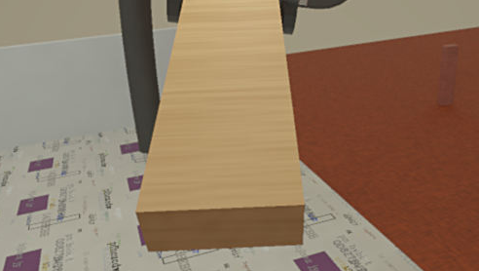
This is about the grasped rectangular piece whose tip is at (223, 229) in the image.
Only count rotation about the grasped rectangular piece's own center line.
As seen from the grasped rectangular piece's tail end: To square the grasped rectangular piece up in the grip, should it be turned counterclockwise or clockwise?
Counterclockwise

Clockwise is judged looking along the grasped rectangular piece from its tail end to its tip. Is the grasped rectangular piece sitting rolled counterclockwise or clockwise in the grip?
Clockwise

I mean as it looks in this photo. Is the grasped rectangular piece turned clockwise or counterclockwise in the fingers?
Counterclockwise

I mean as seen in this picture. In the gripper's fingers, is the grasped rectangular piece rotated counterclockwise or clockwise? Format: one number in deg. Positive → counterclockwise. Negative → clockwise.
9
